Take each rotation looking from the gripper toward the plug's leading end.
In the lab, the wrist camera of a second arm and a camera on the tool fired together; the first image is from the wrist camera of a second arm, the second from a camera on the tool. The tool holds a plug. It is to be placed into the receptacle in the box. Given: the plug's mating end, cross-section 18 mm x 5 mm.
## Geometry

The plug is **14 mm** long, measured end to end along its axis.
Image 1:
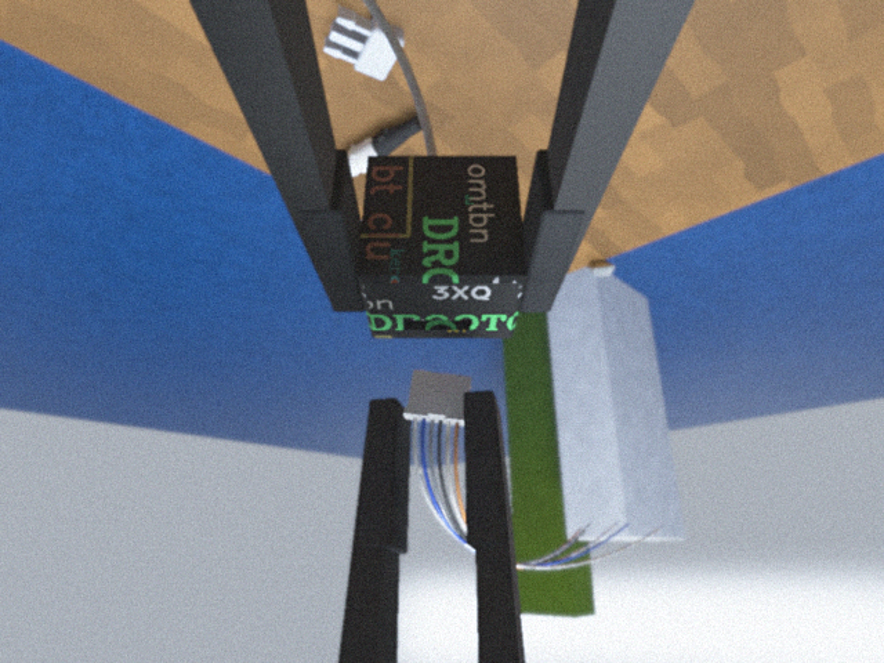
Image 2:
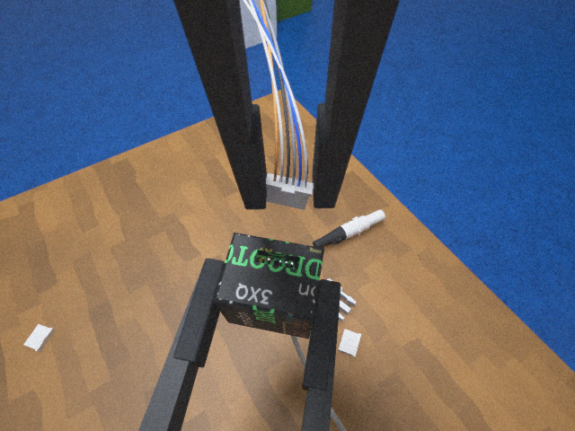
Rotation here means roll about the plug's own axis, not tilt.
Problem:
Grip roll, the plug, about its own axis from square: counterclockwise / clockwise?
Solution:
clockwise

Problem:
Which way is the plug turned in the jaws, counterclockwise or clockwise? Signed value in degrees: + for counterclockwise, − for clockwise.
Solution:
-11
